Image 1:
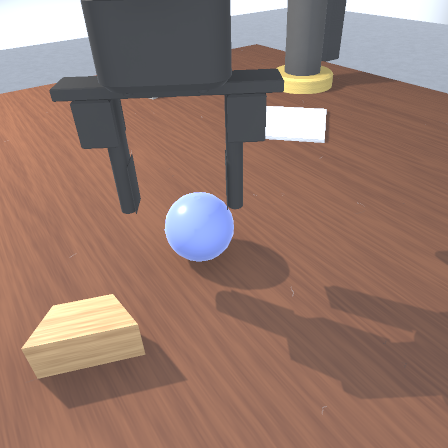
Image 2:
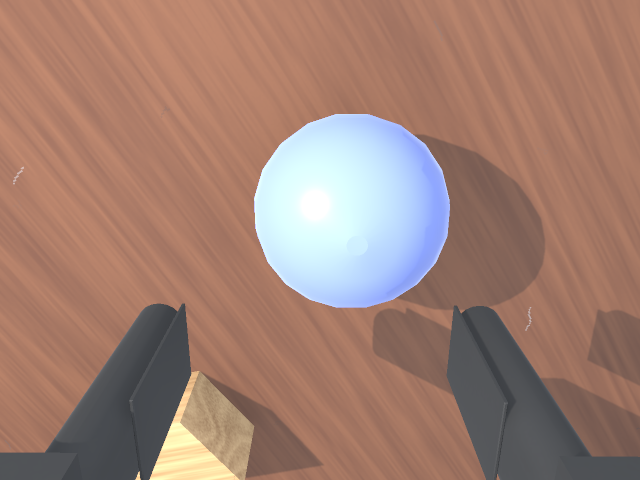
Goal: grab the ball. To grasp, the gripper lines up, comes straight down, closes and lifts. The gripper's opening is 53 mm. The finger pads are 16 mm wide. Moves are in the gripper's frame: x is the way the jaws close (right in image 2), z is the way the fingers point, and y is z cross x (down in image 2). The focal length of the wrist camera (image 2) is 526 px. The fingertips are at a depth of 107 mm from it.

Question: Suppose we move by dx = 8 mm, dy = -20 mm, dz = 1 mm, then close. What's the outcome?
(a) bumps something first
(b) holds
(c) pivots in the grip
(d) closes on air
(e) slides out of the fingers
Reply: d

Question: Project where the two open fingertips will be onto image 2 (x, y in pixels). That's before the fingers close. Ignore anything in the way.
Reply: (224, 243) and (500, 245)
